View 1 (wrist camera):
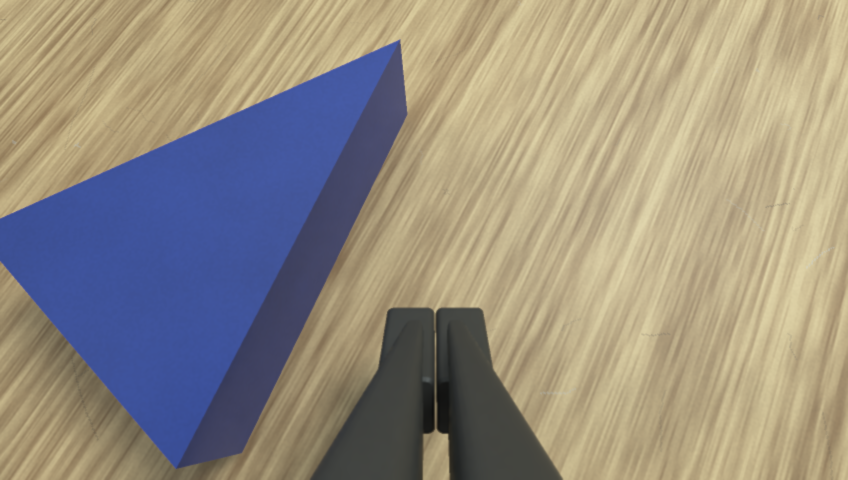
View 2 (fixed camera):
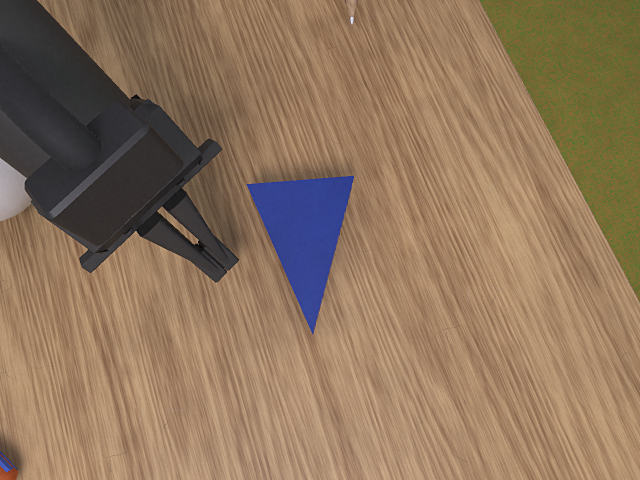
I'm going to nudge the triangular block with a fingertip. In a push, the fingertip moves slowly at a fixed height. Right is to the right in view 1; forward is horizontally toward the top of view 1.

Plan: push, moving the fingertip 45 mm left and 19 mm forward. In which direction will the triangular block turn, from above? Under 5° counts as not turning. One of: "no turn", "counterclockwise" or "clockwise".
no turn

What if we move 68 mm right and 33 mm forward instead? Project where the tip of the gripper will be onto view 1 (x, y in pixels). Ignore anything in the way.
(739, 181)
